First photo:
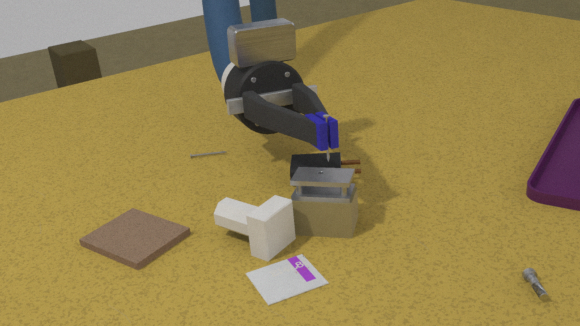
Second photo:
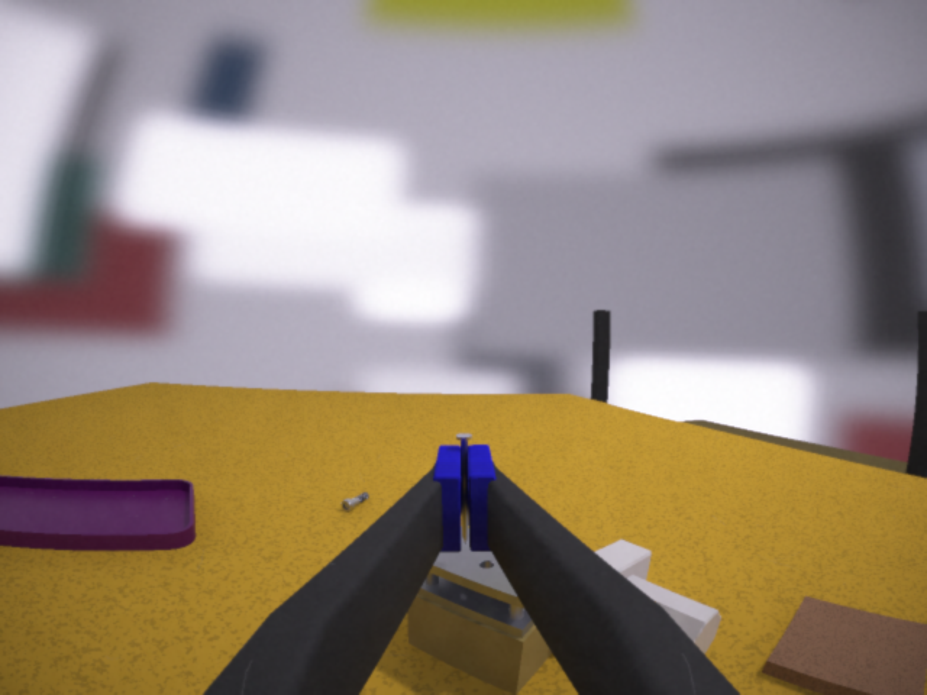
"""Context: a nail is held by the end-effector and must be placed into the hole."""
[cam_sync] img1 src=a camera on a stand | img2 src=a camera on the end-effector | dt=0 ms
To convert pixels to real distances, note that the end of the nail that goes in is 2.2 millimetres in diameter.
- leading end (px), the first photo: (328, 161)
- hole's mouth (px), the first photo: (320, 172)
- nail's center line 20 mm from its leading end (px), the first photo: (327, 138)
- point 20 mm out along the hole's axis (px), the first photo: (319, 149)
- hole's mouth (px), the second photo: (486, 564)
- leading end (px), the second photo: (465, 544)
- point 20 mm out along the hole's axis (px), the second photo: (486, 514)
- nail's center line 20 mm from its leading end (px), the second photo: (464, 490)
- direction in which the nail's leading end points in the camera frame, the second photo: [0.01, 1.00, 0.06]
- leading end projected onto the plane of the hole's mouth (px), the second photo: (465, 564)
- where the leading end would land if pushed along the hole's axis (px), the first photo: (328, 171)

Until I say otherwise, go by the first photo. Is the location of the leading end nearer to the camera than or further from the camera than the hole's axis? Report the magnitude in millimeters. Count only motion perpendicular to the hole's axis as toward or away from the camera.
further, 2.3 mm

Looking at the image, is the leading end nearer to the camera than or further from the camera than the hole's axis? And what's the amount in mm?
further, 2.3 mm

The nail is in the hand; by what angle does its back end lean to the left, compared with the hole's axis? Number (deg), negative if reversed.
0

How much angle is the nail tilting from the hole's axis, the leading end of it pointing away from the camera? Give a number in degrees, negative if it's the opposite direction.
0

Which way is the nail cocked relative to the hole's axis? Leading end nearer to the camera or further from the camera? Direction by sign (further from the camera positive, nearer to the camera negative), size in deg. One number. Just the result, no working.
0
